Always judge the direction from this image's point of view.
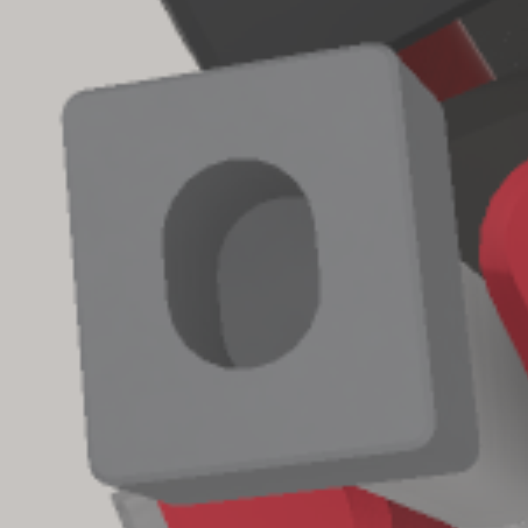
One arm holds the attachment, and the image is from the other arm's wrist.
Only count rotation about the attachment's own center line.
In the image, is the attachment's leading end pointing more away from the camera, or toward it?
toward
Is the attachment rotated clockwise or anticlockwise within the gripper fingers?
clockwise
